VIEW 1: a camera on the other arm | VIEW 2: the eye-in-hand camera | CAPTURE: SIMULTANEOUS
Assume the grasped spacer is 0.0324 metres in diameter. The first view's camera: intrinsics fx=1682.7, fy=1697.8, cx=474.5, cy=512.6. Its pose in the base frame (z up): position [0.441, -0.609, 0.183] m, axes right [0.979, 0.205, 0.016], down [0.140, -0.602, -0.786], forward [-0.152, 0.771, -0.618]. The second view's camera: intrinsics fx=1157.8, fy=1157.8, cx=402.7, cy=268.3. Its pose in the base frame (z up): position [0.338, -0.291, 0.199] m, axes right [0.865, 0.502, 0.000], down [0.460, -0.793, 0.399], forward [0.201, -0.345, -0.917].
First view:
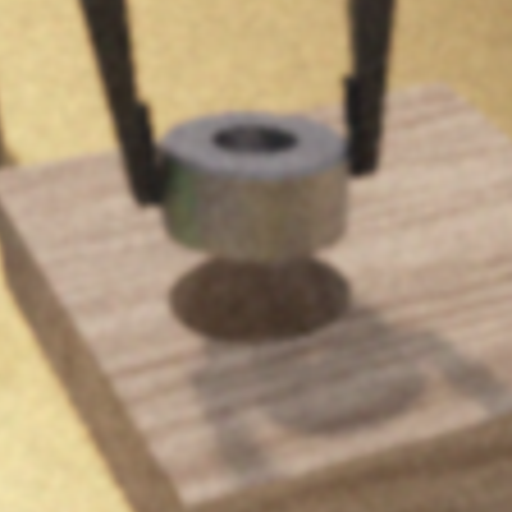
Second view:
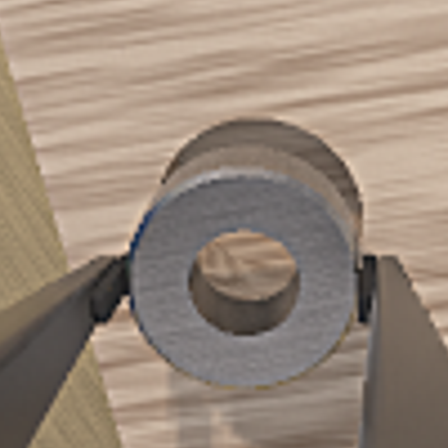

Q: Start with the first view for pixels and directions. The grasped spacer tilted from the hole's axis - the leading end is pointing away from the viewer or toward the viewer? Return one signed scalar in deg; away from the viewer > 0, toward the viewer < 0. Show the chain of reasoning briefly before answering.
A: If it were straight, the grasped spacer would be seen about 62° from end-on
It's seen about 68° from end-on
Its rear end leans 68 - 62 = 6° away from the viewer, so its leading end points toward the viewer
Answer: -6
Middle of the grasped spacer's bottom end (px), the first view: x=255, y=224
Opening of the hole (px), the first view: x=260, y=294
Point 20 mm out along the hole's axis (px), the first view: x=253, y=193
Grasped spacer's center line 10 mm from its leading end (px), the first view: x=255, y=168
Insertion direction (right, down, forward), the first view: [-0.02, 0.79, 0.62]
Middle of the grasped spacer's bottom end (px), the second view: x=249, y=252
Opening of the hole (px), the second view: x=260, y=217
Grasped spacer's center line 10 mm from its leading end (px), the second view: x=246, y=273
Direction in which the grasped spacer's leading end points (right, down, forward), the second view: [-0.08, -0.31, 0.95]
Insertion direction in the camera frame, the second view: [0.00, -0.40, 0.92]
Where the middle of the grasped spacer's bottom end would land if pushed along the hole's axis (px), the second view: x=260, y=218
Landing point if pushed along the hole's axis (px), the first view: x=260, y=295
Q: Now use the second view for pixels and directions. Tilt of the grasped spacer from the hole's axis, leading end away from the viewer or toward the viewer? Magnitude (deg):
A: 7° away
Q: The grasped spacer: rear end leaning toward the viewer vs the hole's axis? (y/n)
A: Yes
